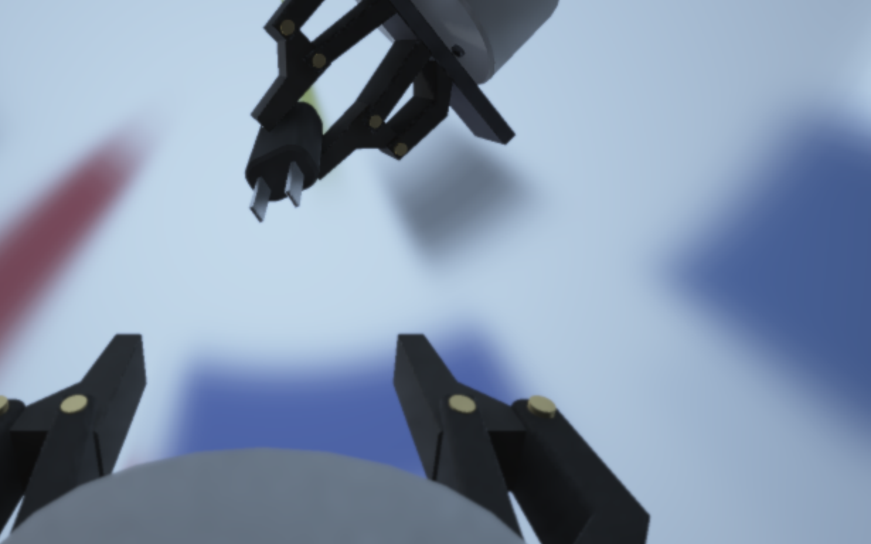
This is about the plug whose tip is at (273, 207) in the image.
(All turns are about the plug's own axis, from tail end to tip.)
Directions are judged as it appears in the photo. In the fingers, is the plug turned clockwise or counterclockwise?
clockwise
